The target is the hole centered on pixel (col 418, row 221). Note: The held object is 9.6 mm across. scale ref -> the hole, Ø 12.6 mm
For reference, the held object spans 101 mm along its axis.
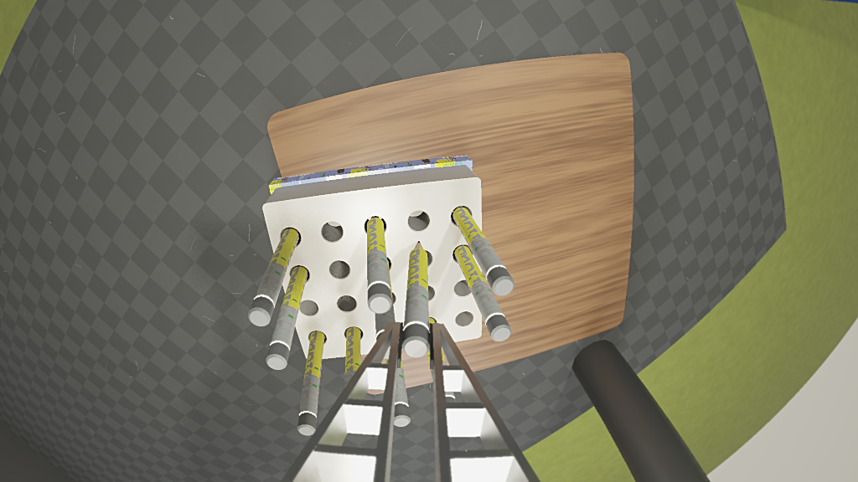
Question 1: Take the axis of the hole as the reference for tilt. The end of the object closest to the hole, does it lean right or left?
It leans right.
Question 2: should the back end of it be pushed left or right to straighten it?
right
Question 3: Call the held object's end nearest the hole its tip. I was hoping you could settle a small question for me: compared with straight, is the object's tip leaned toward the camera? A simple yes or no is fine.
No
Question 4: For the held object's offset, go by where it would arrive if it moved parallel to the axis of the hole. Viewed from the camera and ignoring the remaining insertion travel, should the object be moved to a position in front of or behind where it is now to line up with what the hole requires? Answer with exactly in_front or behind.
in_front
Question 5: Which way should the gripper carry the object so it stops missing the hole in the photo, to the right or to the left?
It should carry it to the right.
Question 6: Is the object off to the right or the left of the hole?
It's off to the left.
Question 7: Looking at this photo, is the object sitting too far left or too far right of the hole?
It's sitting too far left.
